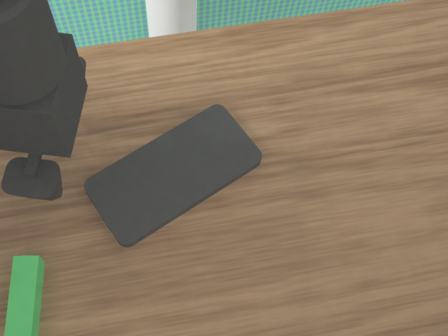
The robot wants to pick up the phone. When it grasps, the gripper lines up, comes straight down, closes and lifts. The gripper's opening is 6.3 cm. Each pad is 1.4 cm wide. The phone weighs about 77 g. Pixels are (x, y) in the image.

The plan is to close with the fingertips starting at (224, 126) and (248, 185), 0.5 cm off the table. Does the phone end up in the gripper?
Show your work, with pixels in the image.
Way in: a finger hits the phone at (230, 121).
Answer: No.
